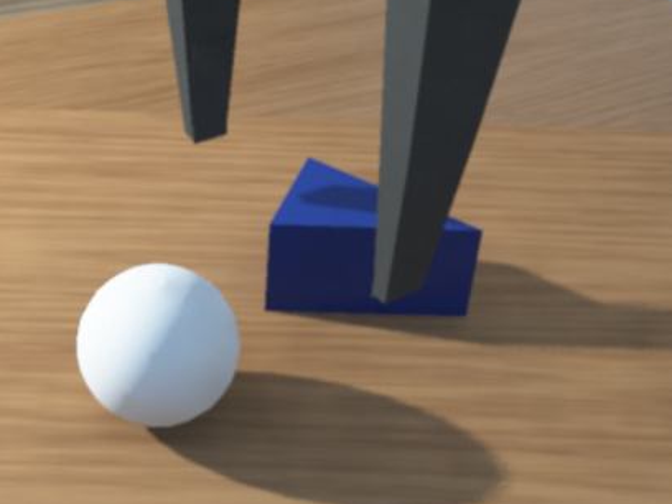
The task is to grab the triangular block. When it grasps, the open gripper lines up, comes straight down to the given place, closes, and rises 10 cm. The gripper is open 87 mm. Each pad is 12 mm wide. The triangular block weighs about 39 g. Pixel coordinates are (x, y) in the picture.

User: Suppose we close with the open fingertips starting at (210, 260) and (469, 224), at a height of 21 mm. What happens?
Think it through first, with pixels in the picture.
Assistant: Way in: clear.
The fingers overlap it by 13 mm from their tips.
Width at the pads: 51 mm
Once gripped, the pads press on it about 15° from head-on.
Weight: about 39 g
Center of mass: (347, 246), 5 mm horizontally from the middle of where it's gripped
The pads can hold that.
Answer: It's held firmly, and lifts cleanly.
